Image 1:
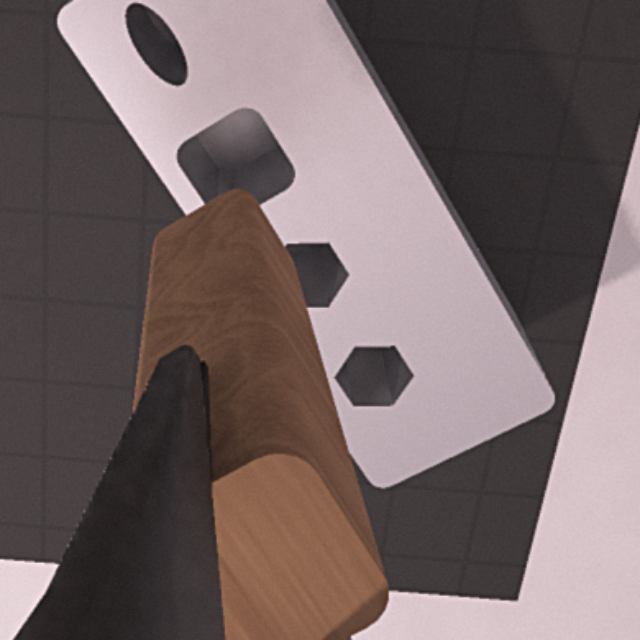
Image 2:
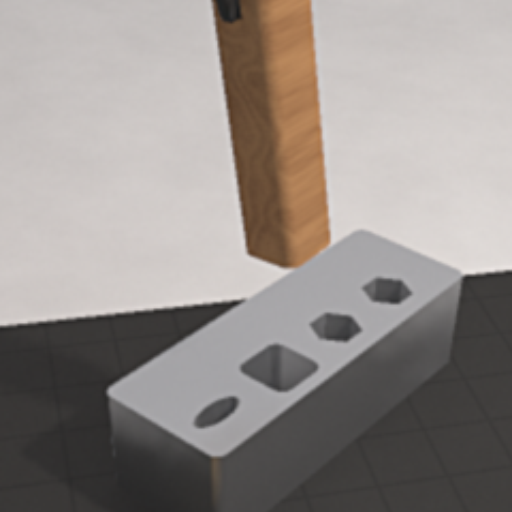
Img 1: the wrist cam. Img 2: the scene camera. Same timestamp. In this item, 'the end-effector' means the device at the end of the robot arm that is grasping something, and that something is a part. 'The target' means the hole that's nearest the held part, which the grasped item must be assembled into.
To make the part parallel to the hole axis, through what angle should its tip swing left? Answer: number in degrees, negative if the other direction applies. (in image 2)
8
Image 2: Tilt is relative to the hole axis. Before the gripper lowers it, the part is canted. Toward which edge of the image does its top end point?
Left
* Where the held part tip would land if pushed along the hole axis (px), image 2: (283, 369)
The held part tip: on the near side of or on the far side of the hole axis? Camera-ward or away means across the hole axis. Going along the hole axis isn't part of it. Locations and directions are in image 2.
Near side
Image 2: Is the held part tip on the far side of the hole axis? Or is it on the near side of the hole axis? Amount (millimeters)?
Near side, 1 mm
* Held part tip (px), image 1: (224, 258)
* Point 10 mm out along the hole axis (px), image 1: (235, 180)
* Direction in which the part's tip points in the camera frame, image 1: [-0.01, -0.32, 0.95]
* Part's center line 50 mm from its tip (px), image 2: (272, 103)
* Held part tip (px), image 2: (288, 246)
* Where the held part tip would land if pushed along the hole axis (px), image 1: (229, 170)
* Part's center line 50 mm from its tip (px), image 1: (233, 355)
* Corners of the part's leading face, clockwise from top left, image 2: (240, 252), (285, 222), (336, 240), (292, 272)
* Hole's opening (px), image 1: (235, 165)
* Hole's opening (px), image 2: (279, 367)
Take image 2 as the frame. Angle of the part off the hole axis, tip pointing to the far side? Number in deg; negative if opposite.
0
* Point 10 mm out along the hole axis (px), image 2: (280, 345)
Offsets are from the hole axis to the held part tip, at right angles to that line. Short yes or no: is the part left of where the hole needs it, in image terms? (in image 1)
Yes
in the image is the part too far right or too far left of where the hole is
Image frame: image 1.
too far left
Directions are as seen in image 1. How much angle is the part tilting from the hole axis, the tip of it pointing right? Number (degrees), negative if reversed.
-3
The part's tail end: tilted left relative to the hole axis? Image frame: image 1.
No
